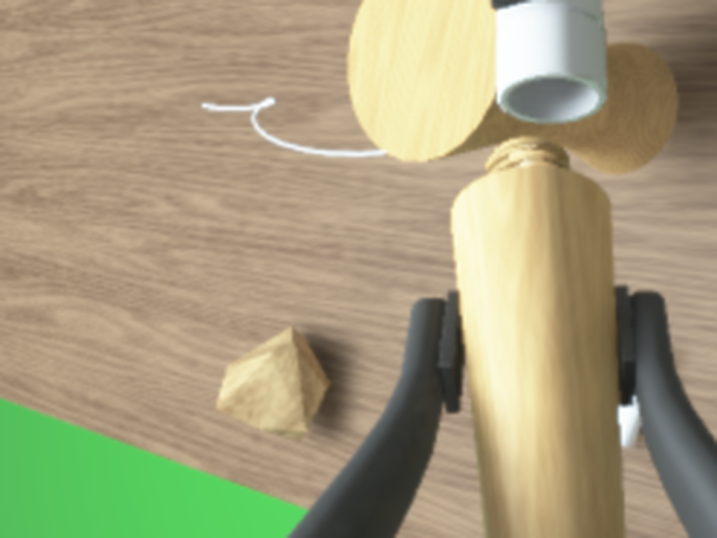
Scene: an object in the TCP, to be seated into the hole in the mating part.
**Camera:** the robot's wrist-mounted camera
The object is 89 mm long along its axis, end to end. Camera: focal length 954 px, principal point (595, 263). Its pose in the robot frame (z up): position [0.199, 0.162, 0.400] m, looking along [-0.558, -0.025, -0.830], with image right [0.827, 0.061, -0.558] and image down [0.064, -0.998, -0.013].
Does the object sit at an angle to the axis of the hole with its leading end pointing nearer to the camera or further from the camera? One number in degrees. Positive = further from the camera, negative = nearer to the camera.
15
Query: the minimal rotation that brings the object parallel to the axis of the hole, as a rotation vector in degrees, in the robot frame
[11, 0, -11]
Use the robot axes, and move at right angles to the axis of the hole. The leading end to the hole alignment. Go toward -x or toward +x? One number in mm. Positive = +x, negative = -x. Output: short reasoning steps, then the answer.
Move to the right ≈ 4.8 mm, along [0.79, 0.08, -0.60]
Move further from the camera ≈ 0.7 mm, along [-0.55, -0.33, -0.77]
x: 4.8 × 0.79 + 0.7 × -0.55 = 3.4 mm
=> 3.4
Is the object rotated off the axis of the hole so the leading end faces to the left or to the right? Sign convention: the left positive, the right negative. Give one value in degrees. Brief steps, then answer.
Leading end at (528, 162)
50 mm back along its center line: (546, 411)
If it were straight, that would be at (533, 434)
The difference has a component of 14.6 px to the right
At about 6.14 px/mm, that's 14.6 / 6.14 = 2.4 mm
Its back end leans asin(2.4 / 50) = 3° that way, so its leading end points to the left
=> 3
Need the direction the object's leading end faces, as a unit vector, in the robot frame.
[-0.43, 0.82, -0.38]
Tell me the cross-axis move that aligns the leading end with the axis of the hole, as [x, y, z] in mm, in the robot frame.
[3.4, 0.2, -3.4]
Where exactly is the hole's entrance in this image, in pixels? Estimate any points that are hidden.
(552, 100)
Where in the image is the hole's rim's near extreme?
(552, 77)
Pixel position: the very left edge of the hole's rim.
(506, 100)
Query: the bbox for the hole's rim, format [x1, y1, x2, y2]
[506, 77, 598, 120]
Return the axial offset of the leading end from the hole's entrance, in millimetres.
13.1 mm
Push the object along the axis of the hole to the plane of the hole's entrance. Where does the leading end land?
(527, 98)
